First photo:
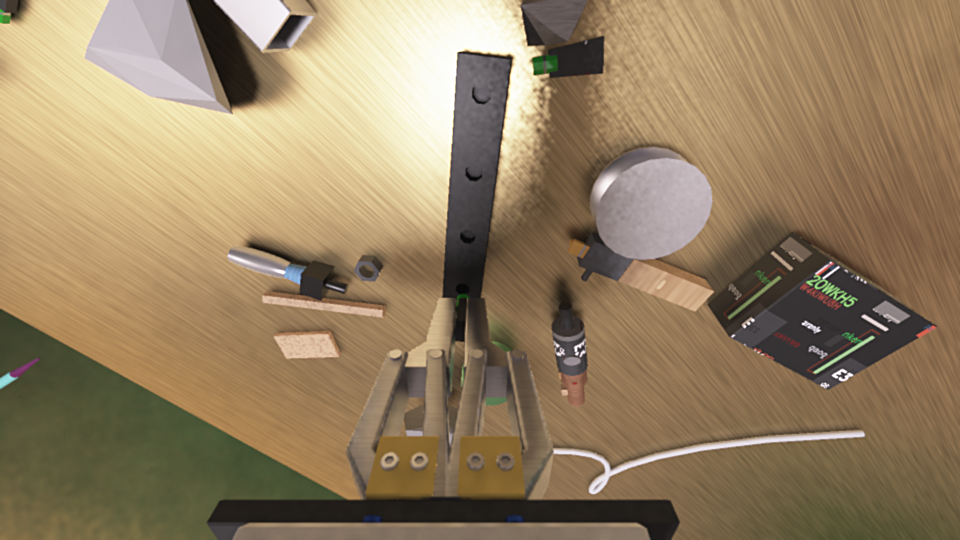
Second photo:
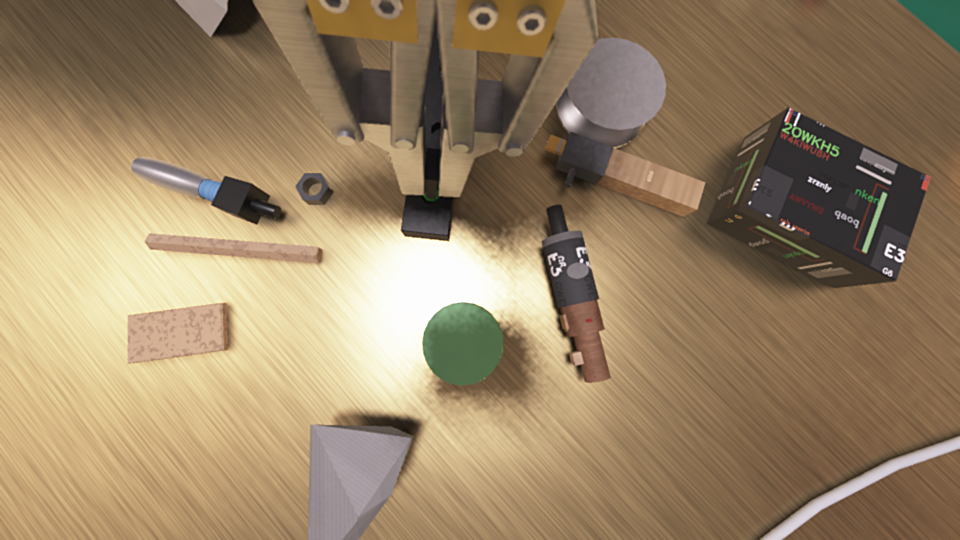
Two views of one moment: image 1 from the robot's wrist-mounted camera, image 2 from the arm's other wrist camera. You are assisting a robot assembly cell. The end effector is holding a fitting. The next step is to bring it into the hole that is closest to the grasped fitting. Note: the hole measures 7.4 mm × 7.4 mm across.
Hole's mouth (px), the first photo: [462, 289]
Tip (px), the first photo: [463, 298]
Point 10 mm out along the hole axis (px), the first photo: [459, 300]
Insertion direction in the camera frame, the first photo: [0.10, -0.54, 0.84]
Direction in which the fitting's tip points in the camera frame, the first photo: [0.00, -0.50, 0.87]
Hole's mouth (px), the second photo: [430, 195]
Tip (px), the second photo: [431, 194]
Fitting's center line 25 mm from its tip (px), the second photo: [432, 165]
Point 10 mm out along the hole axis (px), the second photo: [427, 187]
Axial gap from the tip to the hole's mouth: 6.3 mm
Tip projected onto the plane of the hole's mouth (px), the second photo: [432, 199]
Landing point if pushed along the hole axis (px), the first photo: [464, 291]
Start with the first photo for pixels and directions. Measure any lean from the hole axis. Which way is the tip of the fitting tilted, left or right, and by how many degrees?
Left, 5 degrees
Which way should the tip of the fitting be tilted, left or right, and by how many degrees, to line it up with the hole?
Right, 5 degrees
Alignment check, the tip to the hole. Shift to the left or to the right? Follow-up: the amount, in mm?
Left, 1.5 mm
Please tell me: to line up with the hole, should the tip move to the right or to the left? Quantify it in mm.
Left, 1.5 mm
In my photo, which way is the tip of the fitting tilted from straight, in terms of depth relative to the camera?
Away from the camera
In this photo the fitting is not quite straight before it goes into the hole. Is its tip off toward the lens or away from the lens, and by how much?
Away from the lens, 4°
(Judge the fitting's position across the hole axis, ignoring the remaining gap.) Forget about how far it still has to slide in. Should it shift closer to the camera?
Yes
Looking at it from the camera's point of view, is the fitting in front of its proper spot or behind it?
behind
